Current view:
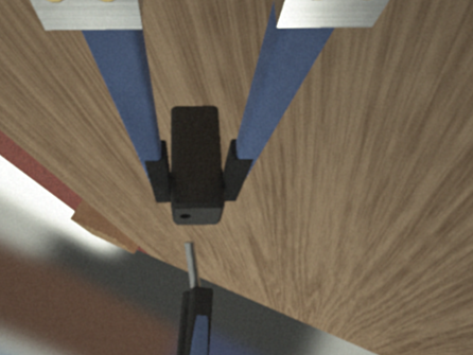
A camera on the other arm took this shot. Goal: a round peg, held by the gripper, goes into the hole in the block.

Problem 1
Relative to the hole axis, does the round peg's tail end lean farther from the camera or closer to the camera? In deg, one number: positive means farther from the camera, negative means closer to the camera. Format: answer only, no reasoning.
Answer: 30
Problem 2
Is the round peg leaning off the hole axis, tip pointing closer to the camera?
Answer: Yes
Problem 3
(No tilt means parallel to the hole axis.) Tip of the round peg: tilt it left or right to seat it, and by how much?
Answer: Right by 7°
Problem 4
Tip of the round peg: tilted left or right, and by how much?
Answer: Left by 7°
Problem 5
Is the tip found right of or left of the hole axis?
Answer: Right
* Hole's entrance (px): (185, 216)
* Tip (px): (189, 242)
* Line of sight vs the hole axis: 67°
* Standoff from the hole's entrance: 11.8 mm
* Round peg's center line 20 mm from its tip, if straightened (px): (190, 288)
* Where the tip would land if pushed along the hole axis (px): (188, 216)
